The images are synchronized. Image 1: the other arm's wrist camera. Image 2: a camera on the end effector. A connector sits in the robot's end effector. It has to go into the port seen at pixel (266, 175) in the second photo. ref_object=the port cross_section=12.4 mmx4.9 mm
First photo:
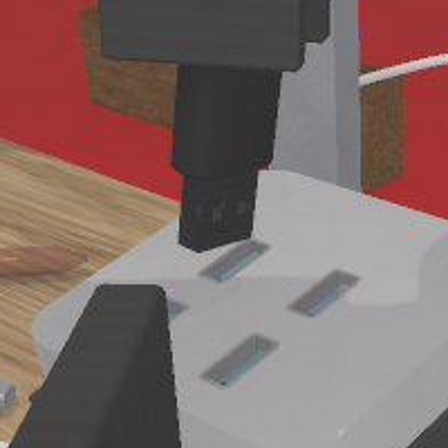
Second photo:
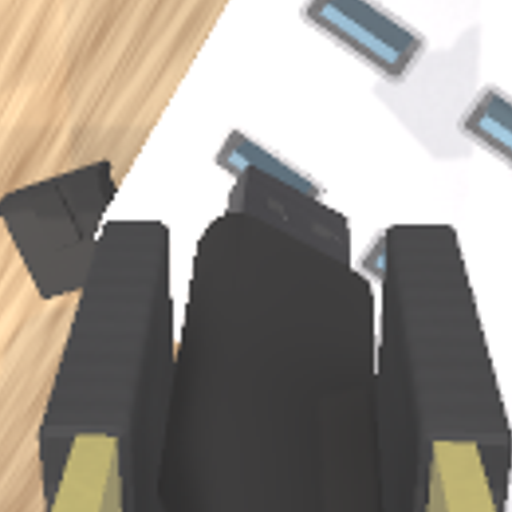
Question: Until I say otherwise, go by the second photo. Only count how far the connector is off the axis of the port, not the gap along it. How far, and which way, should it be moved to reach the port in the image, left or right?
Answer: 7.1 mm left

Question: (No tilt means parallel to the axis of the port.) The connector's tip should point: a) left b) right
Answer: b

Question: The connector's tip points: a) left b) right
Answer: a

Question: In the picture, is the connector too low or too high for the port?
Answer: It's too high in the picture.

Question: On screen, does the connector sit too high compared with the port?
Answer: Yes

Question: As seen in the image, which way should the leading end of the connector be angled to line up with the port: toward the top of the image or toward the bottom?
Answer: bottom

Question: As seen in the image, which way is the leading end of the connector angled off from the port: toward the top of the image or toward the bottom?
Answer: top

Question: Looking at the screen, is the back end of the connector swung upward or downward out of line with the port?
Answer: downward

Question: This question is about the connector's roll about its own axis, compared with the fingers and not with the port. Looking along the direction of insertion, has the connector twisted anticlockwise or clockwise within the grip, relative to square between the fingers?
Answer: clockwise
